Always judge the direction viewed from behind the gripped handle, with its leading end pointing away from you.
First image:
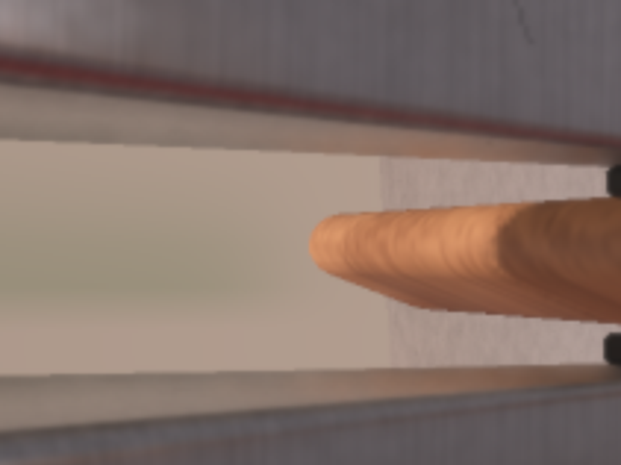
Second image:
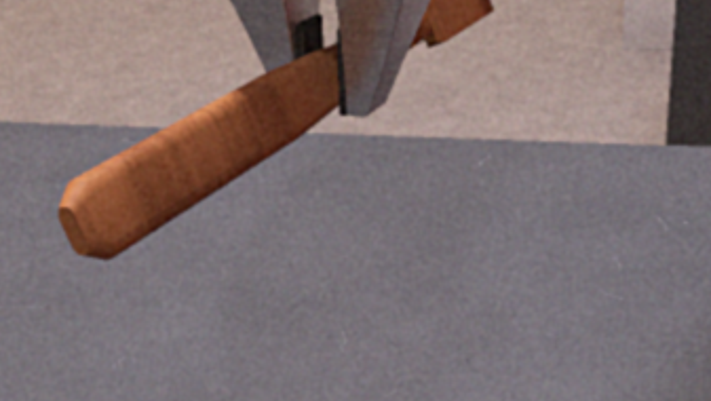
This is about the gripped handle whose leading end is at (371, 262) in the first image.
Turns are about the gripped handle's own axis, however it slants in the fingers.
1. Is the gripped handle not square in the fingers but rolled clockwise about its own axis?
yes
